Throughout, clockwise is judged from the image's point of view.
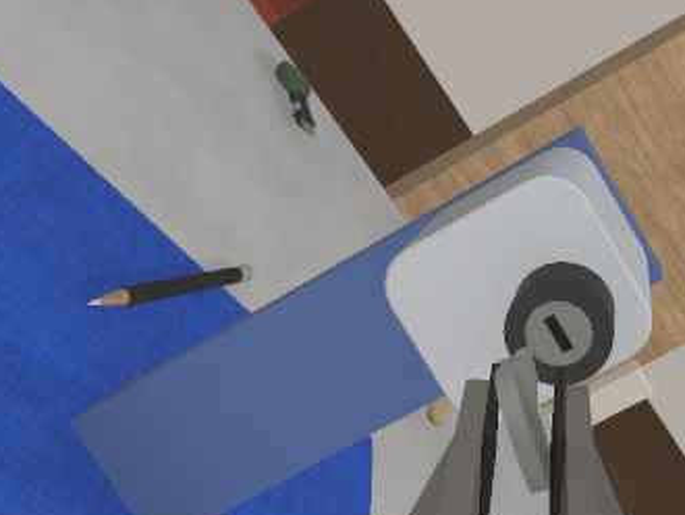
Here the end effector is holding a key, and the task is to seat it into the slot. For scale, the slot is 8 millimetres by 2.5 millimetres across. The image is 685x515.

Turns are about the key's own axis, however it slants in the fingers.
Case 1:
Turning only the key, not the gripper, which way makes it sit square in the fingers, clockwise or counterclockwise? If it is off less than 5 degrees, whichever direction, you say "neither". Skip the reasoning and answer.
clockwise
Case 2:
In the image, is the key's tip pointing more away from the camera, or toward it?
away
